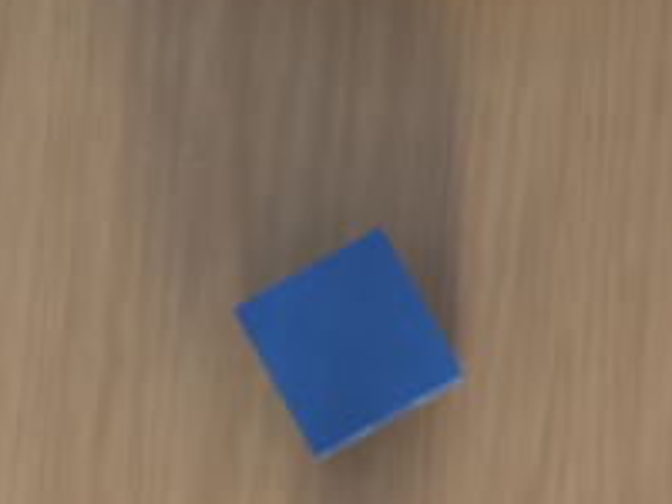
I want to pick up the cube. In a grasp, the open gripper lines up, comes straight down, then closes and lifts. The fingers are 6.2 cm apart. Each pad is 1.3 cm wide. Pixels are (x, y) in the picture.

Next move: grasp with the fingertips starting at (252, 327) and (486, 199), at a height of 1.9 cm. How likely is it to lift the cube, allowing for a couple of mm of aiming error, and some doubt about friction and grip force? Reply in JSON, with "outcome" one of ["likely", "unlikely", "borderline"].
{"outcome": "borderline"}
